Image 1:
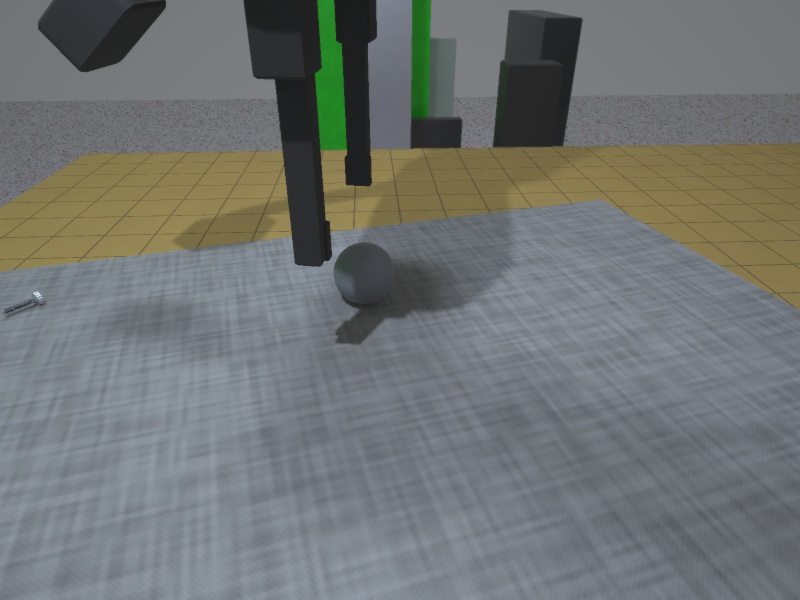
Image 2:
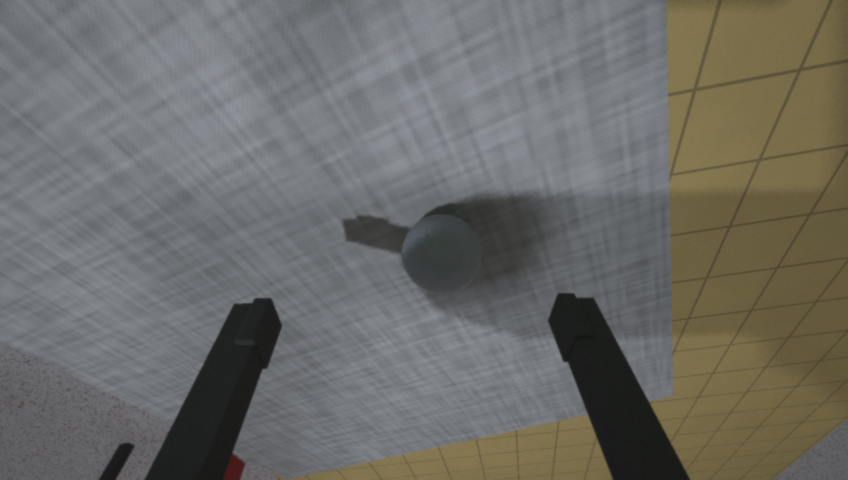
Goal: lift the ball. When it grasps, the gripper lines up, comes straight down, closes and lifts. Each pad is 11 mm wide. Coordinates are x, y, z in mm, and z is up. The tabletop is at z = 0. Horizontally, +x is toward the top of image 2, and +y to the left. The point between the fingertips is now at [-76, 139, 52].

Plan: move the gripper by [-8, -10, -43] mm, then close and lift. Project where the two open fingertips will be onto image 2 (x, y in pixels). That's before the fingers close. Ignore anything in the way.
[336, 242] and [540, 240]

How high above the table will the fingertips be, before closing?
9 mm

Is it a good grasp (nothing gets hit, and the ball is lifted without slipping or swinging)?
Yes.
